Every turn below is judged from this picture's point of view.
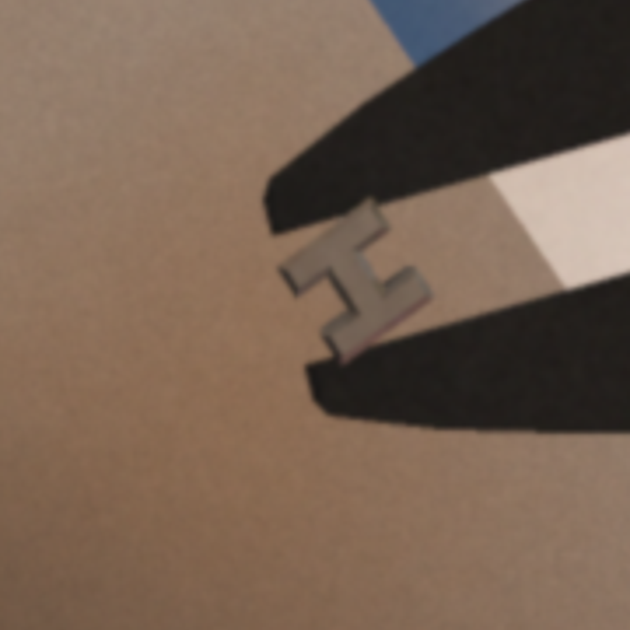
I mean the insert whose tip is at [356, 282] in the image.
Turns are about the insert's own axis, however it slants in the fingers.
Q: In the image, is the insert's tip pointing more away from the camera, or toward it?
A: toward
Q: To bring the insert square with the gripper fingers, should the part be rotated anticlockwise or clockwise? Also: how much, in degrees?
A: 20° clockwise
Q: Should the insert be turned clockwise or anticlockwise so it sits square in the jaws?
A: clockwise
